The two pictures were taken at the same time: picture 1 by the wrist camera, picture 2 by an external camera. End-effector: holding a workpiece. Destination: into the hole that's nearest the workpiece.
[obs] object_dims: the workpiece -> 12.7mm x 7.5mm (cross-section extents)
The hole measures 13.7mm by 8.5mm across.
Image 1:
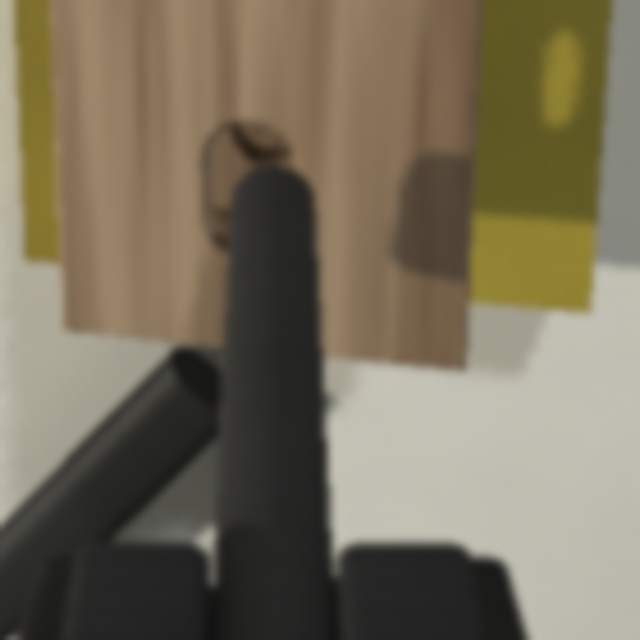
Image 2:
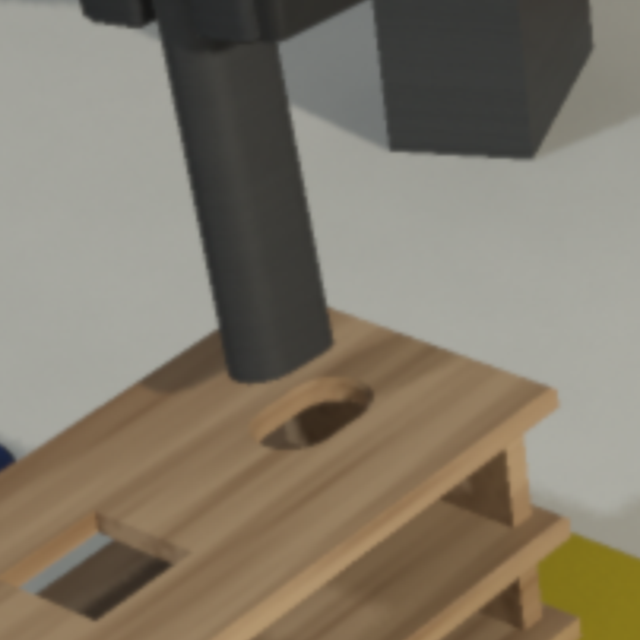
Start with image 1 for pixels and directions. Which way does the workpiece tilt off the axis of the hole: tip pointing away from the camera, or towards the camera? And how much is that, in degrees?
2° towards

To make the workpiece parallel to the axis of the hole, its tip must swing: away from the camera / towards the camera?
Away

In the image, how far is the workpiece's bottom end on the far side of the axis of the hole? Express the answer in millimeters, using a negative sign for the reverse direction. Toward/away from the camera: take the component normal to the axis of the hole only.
-1.1

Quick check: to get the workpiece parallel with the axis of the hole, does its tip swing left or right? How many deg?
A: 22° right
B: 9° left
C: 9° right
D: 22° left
C

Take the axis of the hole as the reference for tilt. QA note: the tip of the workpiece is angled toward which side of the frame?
Left
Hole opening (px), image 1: (250, 192)
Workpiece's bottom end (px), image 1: (273, 227)
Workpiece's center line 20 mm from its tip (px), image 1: (273, 398)
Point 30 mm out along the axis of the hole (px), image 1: (183, 421)
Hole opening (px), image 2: (311, 412)
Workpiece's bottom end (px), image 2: (281, 358)
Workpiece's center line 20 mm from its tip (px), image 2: (246, 179)
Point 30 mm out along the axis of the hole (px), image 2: (278, 160)
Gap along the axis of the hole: 6.0 mm
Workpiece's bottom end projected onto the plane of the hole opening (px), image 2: (287, 406)
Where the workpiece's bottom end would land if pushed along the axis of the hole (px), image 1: (282, 190)
